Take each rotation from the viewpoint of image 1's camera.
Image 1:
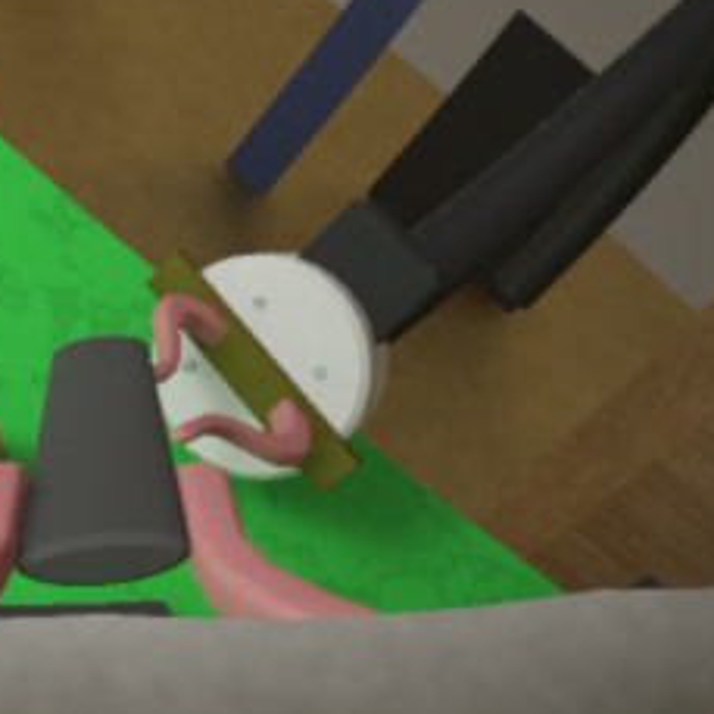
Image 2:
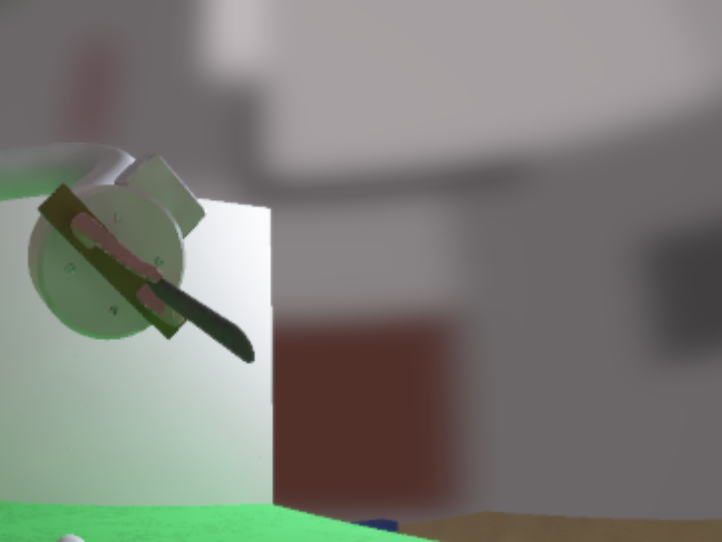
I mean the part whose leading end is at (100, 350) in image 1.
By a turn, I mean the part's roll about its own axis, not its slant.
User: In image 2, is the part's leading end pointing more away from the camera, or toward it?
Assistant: Toward

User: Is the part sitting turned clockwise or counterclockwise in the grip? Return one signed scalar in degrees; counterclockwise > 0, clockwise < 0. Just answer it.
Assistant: 7

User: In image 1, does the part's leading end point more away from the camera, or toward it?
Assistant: Away
